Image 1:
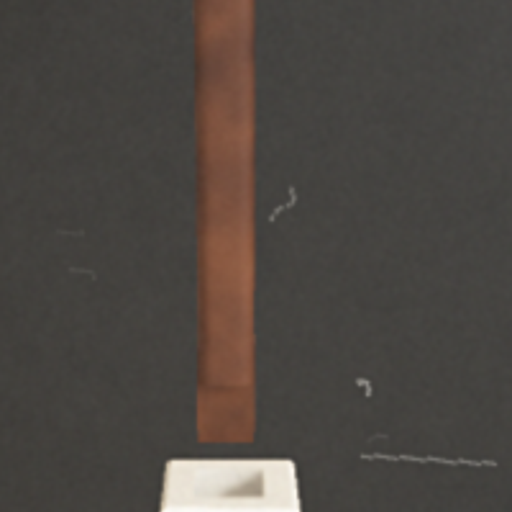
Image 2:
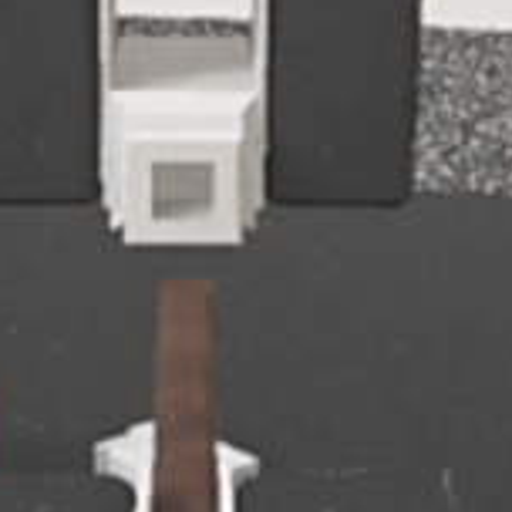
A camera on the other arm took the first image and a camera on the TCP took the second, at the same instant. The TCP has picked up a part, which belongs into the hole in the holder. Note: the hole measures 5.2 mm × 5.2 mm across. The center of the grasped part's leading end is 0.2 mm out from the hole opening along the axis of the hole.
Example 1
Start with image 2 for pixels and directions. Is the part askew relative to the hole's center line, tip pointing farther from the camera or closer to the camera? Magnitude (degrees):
0°
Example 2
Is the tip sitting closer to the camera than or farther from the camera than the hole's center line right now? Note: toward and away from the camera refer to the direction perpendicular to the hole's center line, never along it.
farther
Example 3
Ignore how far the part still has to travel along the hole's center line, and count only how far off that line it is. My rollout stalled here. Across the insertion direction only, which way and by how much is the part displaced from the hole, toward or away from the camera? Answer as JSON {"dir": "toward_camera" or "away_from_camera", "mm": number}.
{"dir": "away_from_camera", "mm": 10.2}
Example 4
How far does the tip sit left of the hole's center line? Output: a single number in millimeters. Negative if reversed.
-0.4
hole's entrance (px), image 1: (230, 483)
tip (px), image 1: (226, 432)
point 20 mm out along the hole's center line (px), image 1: (230, 218)
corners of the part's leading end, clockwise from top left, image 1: (199, 423), (253, 423), (253, 443), (197, 443)
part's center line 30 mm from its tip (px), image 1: (224, 66)
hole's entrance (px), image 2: (182, 191)
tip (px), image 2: (186, 302)
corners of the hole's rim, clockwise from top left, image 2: (151, 162), (214, 162), (213, 220), (152, 220)
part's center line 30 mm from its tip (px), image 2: (185, 470)
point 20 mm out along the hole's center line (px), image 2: (181, 281)
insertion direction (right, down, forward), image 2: [0.02, -0.49, 0.87]
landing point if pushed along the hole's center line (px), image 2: (186, 302)
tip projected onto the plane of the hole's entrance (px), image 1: (226, 434)
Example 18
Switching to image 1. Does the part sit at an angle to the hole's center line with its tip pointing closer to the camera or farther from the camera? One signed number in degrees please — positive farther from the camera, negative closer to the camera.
0
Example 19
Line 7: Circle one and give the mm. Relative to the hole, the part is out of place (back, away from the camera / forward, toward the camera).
Back, away from the camera, 10.2 mm
